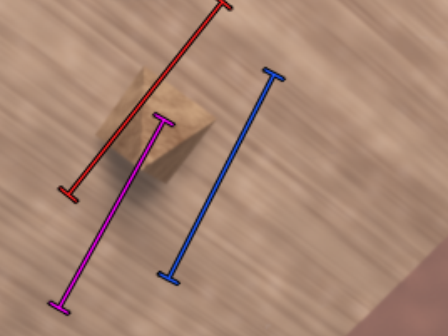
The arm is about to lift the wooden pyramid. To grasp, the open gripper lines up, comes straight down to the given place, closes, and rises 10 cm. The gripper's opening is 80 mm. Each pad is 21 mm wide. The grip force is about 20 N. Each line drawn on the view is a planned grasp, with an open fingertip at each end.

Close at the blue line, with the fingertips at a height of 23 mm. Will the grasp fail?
Yes.
